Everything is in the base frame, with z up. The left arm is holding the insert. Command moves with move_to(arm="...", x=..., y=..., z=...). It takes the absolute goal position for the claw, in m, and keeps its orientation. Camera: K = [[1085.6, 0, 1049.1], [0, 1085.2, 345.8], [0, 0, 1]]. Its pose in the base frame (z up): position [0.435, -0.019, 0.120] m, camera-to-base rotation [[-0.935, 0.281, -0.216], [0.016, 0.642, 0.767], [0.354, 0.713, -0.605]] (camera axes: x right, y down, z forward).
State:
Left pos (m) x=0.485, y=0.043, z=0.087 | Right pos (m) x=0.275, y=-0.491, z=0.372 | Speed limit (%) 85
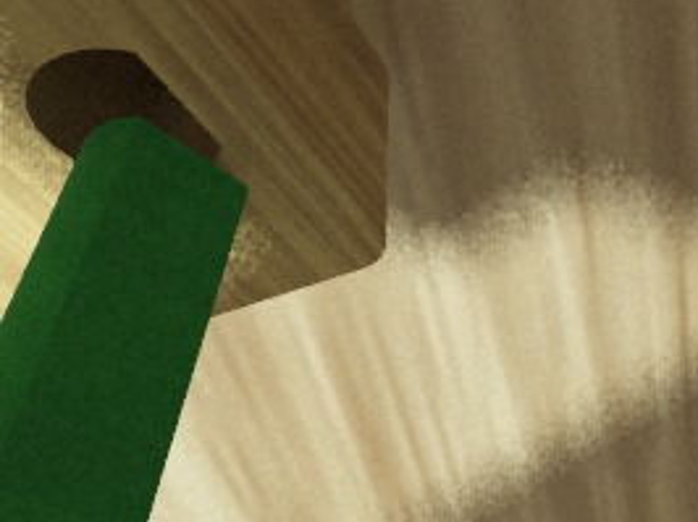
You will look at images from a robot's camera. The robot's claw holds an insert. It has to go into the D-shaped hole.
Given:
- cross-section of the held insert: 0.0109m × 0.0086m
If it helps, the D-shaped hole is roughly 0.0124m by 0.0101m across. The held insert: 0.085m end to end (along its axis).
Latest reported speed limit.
85%

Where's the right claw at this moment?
x=0.275, y=-0.491, z=0.372

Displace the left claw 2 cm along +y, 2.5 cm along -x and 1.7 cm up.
move_to(arm="left", x=0.460, y=0.063, z=0.104)
